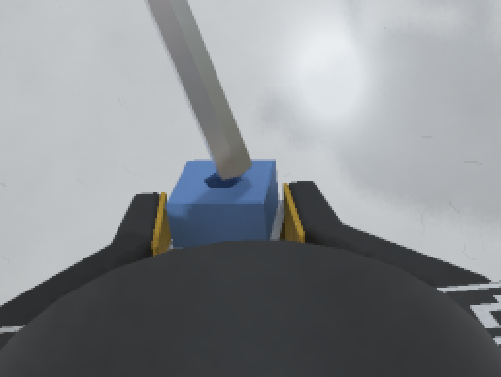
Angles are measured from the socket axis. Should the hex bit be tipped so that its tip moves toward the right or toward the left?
Its tip should move toward the left.
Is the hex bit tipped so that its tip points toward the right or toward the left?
Its tip points toward the right.
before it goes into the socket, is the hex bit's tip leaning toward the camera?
yes
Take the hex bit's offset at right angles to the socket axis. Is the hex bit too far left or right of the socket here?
right
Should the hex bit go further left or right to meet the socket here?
left
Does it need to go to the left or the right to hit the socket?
left
